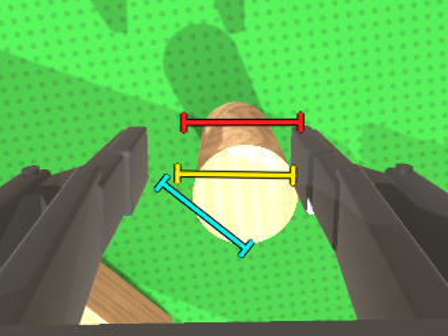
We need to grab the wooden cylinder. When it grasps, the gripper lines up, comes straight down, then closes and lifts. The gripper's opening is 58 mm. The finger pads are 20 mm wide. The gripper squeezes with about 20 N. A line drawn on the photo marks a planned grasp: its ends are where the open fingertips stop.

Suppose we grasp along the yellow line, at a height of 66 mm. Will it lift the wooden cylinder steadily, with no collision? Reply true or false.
true
